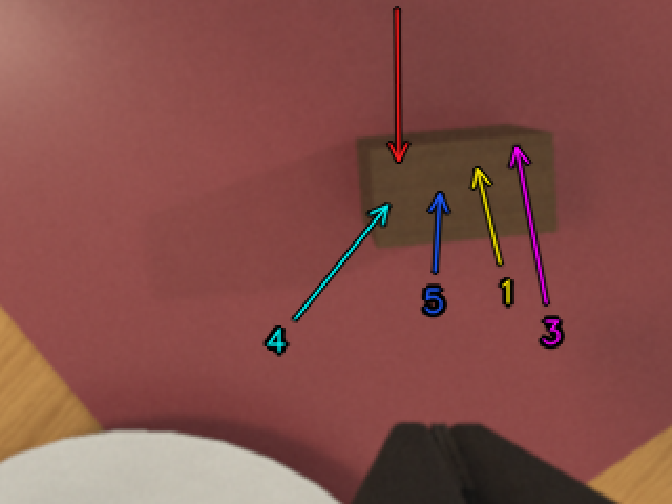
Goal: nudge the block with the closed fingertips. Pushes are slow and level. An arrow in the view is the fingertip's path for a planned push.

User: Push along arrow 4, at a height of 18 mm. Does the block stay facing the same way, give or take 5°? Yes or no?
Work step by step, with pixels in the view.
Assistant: The push goes from [295, 318] to [387, 206].
In the view, it goes mostly up.
The center of mass is at [448, 181].
The push's line passes left of the center of mass.
Pushing up, left of the center of mass, turns it clockwise.
Answer: No
